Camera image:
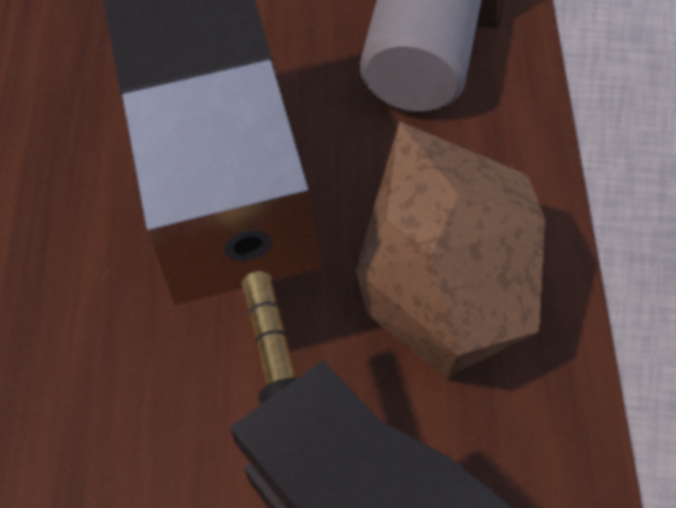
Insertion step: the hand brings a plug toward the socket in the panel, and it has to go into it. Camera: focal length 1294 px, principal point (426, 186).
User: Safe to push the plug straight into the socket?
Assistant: Yes. It's lined up and straight, so push it straight in.
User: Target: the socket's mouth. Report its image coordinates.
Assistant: (248, 245)
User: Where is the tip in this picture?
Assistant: (255, 277)
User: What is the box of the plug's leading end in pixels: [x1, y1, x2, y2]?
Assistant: [245, 271, 265, 283]
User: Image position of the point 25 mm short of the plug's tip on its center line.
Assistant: (278, 371)
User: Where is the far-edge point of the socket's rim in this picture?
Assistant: (250, 254)
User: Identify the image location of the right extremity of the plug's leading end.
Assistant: (265, 275)
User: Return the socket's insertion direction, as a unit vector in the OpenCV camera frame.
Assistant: [-0.27, -0.74, 0.61]
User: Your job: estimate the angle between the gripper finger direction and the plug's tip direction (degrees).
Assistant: 23 degrees
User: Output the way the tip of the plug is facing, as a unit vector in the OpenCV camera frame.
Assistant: [-0.27, -0.74, 0.61]
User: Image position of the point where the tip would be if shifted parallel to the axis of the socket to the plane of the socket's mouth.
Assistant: (248, 245)
